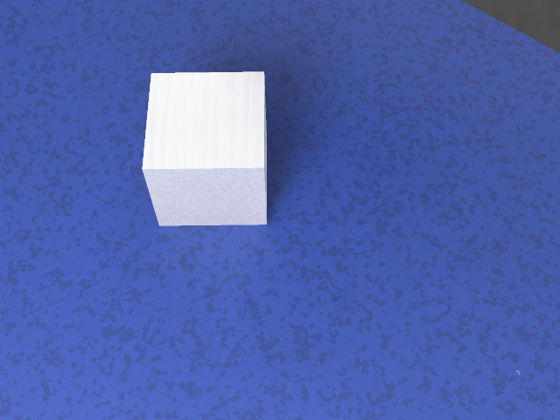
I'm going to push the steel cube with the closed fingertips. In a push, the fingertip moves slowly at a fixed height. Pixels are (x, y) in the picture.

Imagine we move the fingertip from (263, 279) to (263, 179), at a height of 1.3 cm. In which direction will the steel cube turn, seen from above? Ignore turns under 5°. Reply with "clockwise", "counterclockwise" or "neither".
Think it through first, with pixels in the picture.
In the picture, it goes mostly up.
The center of mass is at (210, 150). Projected to the push's height, it's at (212, 163).
The push's line passes right of the center of mass.
Pushing up, right of the center of mass, turns it counterclockwise.
Answer: counterclockwise
